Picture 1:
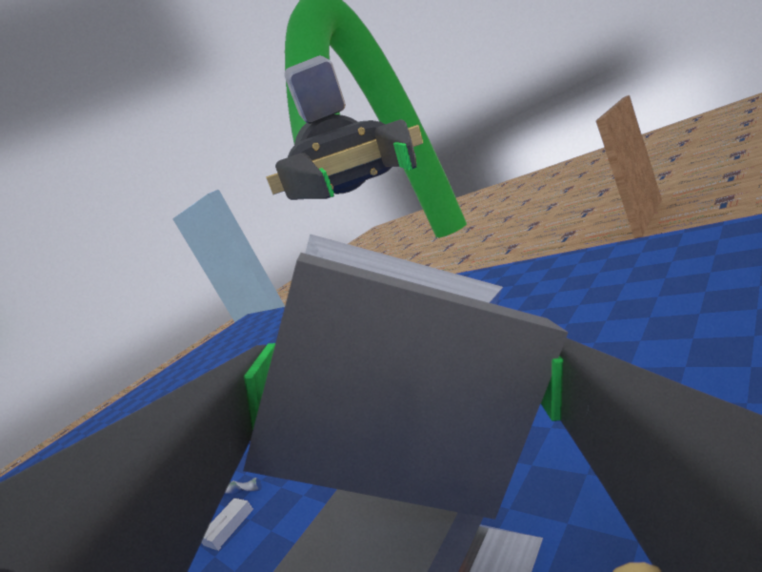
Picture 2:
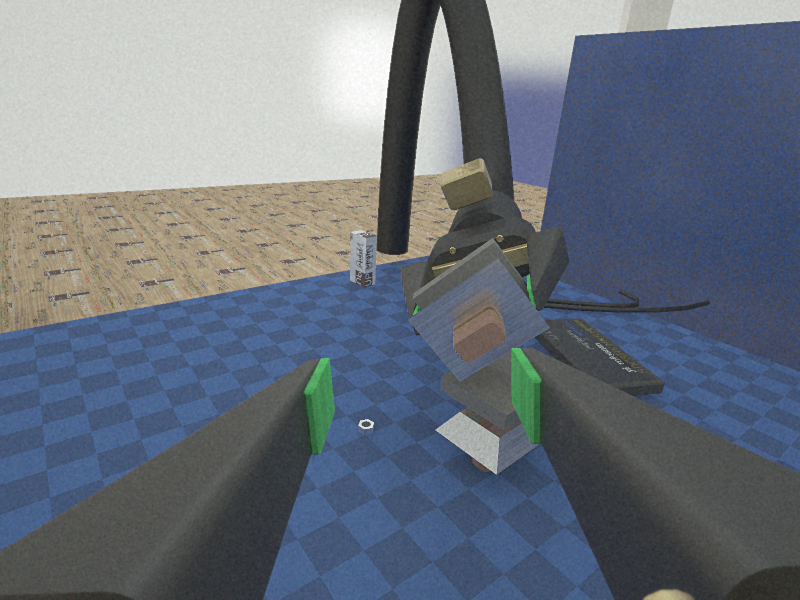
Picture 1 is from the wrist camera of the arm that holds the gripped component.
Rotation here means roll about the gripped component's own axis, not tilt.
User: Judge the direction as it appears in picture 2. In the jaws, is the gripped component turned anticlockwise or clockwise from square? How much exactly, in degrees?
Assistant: 20° anticlockwise
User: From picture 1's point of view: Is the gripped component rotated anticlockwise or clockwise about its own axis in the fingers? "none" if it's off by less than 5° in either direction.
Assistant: clockwise
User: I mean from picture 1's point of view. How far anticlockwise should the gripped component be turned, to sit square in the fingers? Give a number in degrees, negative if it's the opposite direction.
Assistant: +20
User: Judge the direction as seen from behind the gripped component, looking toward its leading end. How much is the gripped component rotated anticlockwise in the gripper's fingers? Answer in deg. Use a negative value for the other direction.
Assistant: -20
